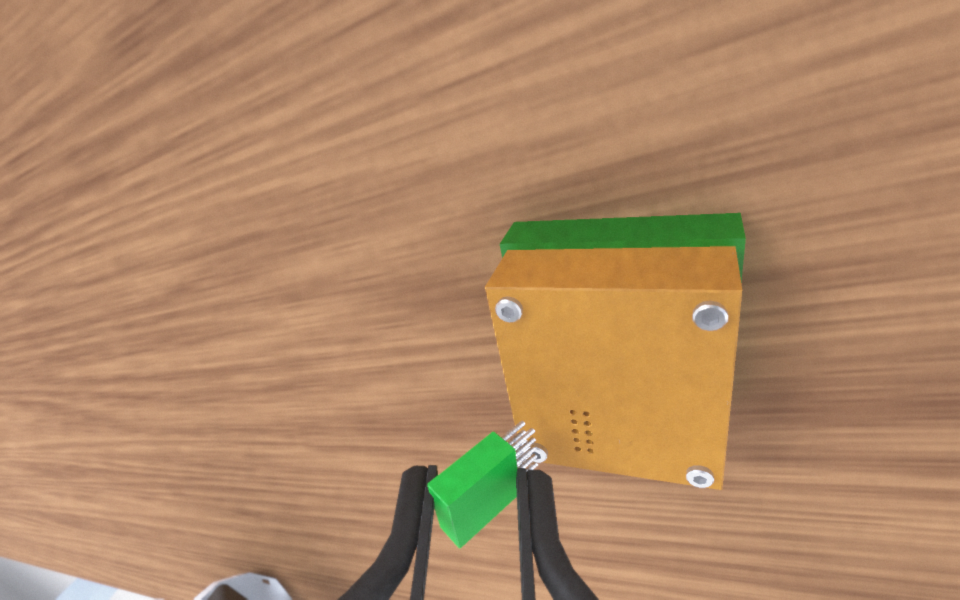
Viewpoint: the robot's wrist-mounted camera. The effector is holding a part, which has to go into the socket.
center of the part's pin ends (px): (529, 443)
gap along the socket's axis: 0.64 cm

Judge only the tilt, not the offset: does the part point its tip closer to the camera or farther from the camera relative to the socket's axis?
closer

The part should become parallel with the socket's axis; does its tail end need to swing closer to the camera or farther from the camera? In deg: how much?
closer, 9 deg
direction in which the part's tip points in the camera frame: [0.75, -0.46, 0.48]

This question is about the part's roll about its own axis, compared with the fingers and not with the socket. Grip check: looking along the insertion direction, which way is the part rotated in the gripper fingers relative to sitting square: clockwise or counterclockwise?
Counterclockwise

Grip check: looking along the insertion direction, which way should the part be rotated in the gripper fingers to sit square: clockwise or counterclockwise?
Clockwise
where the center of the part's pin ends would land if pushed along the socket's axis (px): (535, 425)

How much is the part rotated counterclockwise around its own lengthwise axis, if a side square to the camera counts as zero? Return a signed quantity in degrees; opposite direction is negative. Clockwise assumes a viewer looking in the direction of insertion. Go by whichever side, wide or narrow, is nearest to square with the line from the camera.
30
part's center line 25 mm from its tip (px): (457, 505)

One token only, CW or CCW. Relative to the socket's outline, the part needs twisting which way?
CCW
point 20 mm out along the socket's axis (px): (567, 496)

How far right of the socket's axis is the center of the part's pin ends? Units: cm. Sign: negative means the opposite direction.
-1.24

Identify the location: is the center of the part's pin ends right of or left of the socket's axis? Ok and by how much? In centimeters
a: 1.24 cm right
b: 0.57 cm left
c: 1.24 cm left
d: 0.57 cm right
c

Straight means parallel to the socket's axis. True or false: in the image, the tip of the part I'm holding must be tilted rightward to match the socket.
False

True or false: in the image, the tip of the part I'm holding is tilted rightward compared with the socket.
True
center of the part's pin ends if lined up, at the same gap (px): (577, 451)

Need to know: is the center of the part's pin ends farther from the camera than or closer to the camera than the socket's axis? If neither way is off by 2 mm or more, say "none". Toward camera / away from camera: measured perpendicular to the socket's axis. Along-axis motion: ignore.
farther

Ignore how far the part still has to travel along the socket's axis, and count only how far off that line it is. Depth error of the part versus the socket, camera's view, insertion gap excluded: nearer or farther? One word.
farther
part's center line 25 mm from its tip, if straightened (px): (501, 528)
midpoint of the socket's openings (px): (581, 432)
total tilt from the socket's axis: 30 deg
